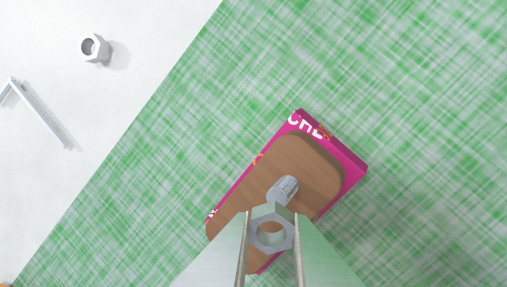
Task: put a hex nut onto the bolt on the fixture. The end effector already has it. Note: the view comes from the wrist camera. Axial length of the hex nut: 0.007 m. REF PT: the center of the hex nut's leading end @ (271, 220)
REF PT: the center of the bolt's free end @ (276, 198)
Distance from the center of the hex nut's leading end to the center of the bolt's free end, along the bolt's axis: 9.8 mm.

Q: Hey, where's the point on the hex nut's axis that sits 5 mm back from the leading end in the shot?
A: (271, 230)
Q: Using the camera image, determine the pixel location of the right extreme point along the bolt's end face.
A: (287, 200)
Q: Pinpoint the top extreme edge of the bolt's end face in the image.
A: (276, 188)
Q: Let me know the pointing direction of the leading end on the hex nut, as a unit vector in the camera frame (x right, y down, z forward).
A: [0.07, -0.33, 0.94]
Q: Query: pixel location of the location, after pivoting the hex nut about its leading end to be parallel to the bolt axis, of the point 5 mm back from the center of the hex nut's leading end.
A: (265, 228)
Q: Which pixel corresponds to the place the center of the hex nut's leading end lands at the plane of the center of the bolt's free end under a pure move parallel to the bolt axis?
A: (281, 208)
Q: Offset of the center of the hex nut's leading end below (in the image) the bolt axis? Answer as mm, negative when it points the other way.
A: 3.1
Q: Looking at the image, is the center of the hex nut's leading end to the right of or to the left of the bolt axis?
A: right
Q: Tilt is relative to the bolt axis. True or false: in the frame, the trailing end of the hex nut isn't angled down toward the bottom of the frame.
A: False
